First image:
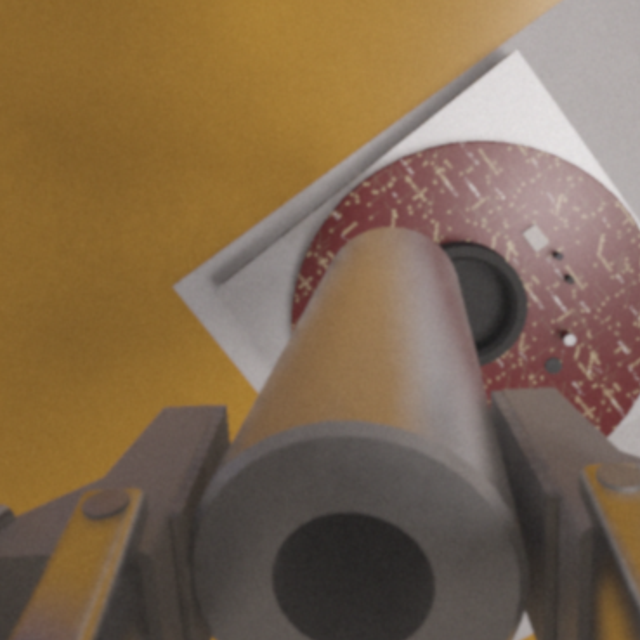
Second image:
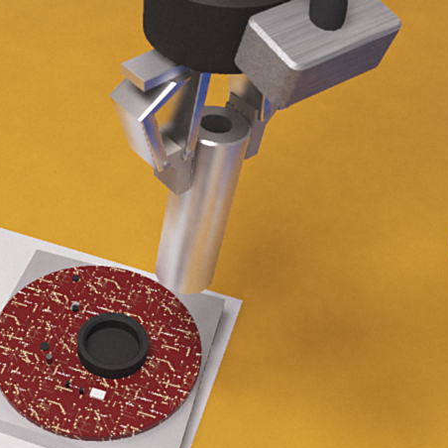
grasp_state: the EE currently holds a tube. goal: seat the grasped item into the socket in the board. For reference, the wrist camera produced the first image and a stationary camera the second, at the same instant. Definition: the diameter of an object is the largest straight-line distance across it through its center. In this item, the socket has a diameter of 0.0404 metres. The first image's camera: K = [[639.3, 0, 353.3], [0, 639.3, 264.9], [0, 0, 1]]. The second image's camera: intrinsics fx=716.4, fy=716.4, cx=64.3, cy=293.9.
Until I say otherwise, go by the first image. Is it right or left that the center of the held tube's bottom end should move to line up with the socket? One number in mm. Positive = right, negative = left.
32.0
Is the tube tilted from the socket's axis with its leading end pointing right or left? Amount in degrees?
Right, 4 degrees
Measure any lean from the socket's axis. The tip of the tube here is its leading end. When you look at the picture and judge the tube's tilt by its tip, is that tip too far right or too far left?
The tip is too far right.
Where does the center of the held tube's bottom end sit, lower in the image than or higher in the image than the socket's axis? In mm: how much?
Higher, 29.2 mm
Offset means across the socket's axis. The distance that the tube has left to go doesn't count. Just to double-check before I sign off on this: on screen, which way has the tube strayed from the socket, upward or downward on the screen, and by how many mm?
Upward, 29.2 mm
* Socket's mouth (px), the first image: (463, 309)
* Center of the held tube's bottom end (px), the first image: (391, 293)
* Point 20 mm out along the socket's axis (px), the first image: (470, 324)
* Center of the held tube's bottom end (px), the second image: (184, 272)
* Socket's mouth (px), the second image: (112, 340)
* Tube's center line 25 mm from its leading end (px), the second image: (190, 244)
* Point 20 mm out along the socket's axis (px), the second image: (113, 323)
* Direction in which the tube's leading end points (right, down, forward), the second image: [-0.03, 0.68, 0.73]
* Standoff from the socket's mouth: 82.7 mm
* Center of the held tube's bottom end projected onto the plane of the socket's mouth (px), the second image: (171, 349)
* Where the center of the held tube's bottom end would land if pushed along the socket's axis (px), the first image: (386, 238)
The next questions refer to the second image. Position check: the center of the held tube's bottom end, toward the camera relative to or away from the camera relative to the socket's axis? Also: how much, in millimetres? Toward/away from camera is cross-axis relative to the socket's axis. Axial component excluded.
Toward, 2.2 mm
